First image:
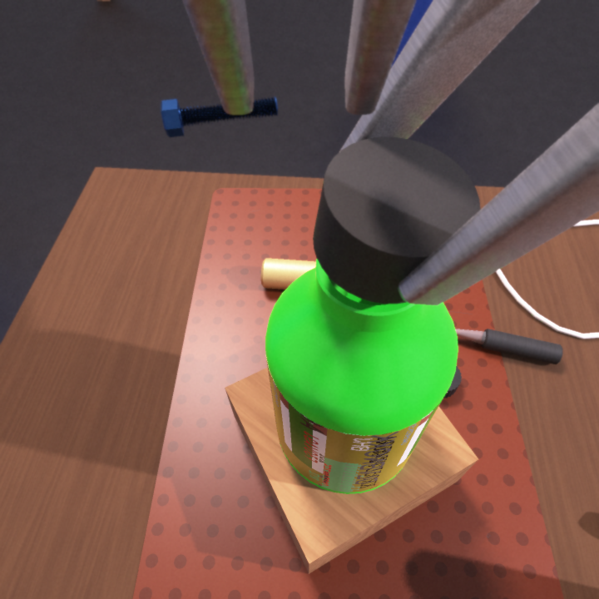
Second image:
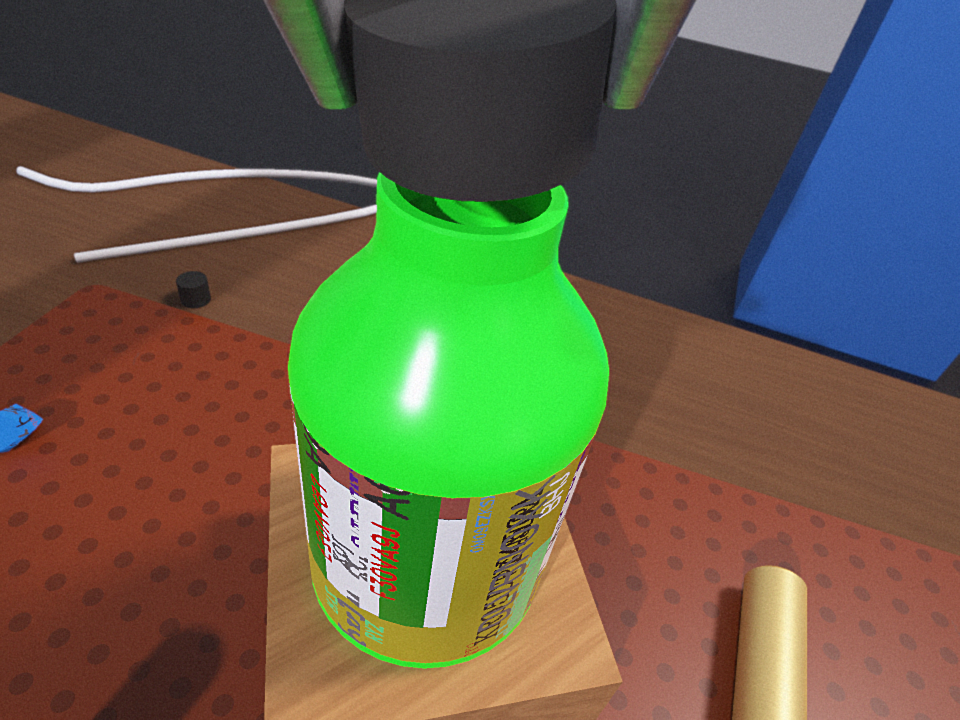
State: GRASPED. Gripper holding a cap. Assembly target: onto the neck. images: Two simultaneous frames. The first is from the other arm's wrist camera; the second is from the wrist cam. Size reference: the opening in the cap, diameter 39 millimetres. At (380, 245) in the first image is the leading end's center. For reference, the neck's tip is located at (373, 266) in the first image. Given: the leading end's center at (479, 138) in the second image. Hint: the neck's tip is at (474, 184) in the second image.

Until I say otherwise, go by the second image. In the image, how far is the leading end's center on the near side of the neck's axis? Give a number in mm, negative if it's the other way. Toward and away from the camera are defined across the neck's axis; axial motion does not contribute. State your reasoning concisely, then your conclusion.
The second image: leading end at (479, 138), neck at (474, 184)
The first image: leading end at (380, 245), neck at (373, 266)
Let g be the gap along the axis, d the offset away from the second image's camera, and s the offset to the right in the second image
s ≈ 0.0 mm
In the second image it looks 8.3 mm out along the axis: 0.89 g + 0.46 d = 8.3
In the first image it looks 1.1 mm across the axis (right is positive): -0.9 d - 0.44 s = 1.1
Solving: g = 10.0 mm, d = -1.2 mm
So: 1.2
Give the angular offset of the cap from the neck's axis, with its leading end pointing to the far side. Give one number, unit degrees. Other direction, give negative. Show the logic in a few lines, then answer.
Leading end at (479, 138)
20 mm back along its center line: (479, 20)
If it were straight, that would be at (495, 18)
The difference has a component of 2.9 px to the near side
At about 1.76 px/mm, that's 2.9 / 1.76 = 1.6 mm
Its tail end leans asin(1.6 / 20) = 5° that way, so its leading end points to the far side
So: 5
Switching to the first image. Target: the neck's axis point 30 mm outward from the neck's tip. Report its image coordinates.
(385, 196)
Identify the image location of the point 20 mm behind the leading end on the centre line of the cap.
(398, 200)
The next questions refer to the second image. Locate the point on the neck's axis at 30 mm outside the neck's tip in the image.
(495, 16)
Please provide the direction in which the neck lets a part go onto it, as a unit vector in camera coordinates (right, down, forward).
[-0.12, 0.73, 0.67]
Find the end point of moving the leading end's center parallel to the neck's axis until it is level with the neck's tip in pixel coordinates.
(473, 187)
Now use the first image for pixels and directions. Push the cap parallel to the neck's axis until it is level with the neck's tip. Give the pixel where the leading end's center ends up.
(376, 266)
